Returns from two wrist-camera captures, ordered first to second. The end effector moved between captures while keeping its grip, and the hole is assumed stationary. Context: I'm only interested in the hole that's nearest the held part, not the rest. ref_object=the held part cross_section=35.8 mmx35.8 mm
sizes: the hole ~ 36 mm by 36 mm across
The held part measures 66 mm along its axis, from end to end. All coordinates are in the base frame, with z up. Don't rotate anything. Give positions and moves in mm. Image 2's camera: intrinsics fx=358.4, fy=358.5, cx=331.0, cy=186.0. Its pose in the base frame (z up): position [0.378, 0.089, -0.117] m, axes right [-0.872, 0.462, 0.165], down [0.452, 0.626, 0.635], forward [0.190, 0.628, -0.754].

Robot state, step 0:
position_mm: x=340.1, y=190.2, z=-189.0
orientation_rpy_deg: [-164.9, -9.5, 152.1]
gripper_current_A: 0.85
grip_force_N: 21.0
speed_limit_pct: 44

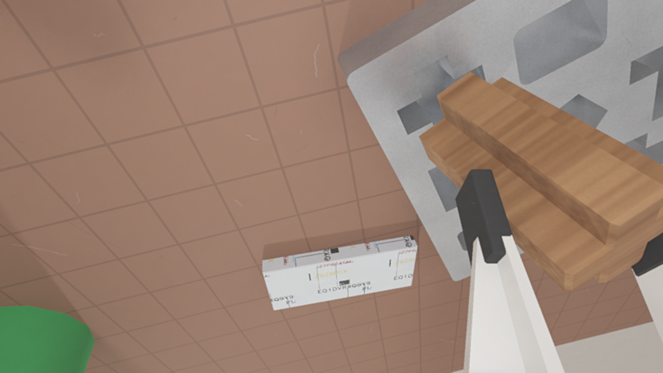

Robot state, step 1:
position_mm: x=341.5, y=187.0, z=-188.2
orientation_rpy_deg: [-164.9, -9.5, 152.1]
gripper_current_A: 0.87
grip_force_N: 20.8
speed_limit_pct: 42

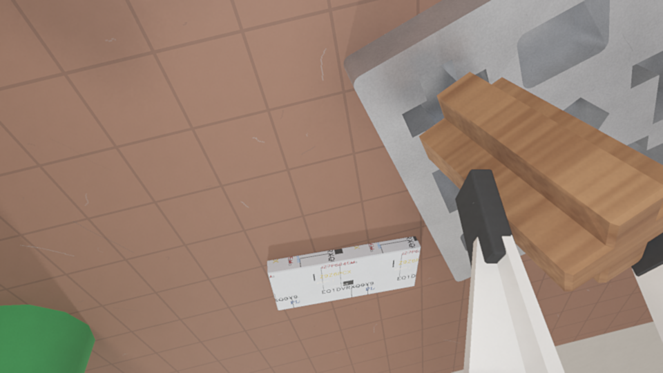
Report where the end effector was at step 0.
x=340.1, y=190.2, z=-189.0
